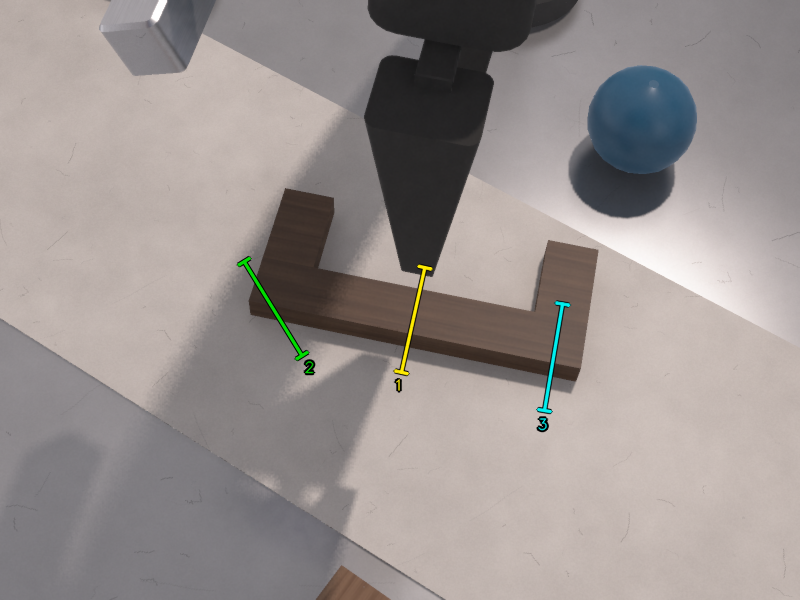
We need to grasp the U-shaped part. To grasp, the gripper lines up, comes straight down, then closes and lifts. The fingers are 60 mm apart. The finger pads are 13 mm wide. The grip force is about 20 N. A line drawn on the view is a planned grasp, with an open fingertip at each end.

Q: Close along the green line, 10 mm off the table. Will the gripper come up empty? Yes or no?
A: Yes
